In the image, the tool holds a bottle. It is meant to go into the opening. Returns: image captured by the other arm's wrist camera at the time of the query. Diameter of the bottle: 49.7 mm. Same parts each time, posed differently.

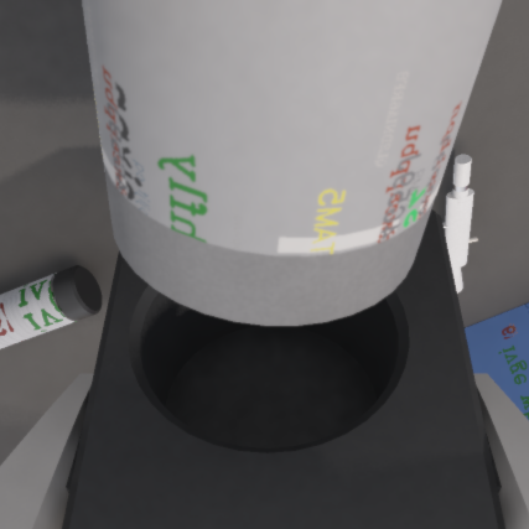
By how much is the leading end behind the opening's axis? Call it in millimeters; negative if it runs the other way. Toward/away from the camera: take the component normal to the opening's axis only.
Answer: -4.2
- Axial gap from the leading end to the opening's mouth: 32.4 mm

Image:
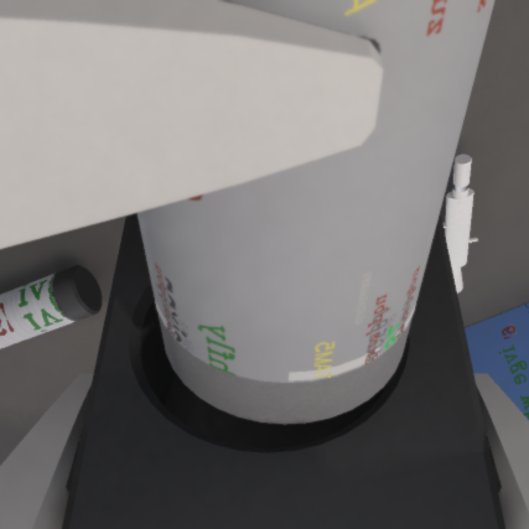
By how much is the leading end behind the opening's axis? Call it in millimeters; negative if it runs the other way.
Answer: -2.2
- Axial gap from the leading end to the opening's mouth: 1.8 mm

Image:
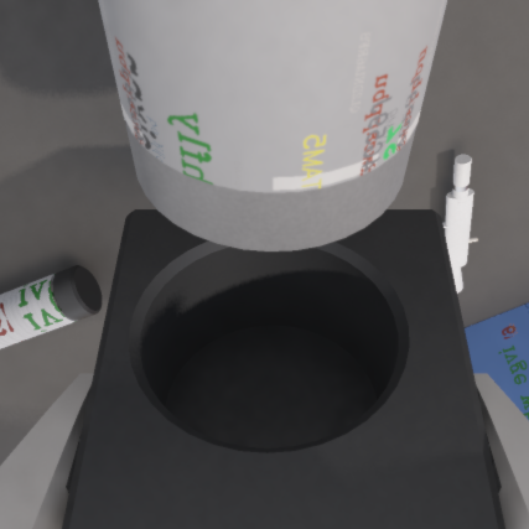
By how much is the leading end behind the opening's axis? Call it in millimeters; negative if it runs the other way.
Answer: +15.5
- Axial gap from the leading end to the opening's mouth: 30.9 mm

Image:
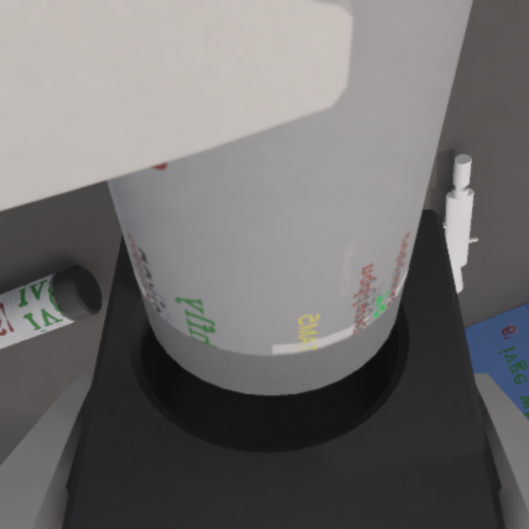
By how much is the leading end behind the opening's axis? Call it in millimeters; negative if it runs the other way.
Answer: +0.5
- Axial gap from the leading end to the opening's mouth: 10.2 mm

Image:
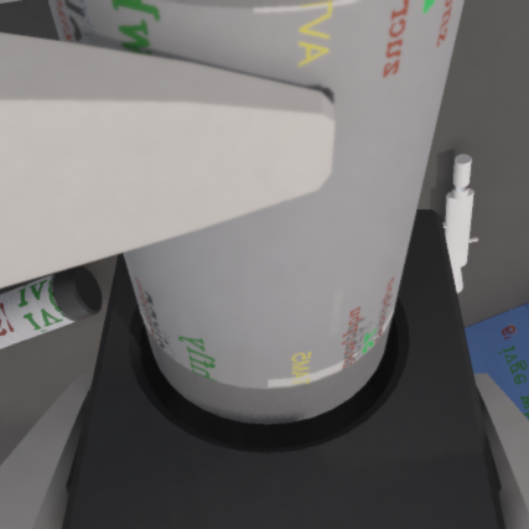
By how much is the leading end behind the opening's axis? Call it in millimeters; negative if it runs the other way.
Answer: 0.0
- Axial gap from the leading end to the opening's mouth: 0.2 mm
